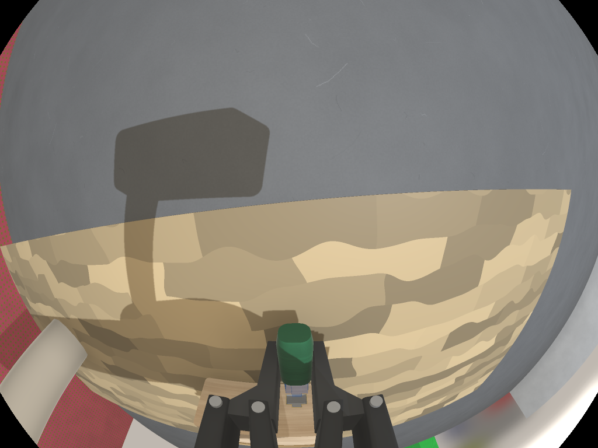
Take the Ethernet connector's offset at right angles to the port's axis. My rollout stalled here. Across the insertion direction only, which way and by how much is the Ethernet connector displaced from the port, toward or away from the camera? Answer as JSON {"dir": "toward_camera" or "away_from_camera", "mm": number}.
{"dir": "toward_camera", "mm": 2}
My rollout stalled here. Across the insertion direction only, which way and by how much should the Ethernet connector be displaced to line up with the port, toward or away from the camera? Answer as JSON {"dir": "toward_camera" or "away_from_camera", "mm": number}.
{"dir": "away_from_camera", "mm": 2}
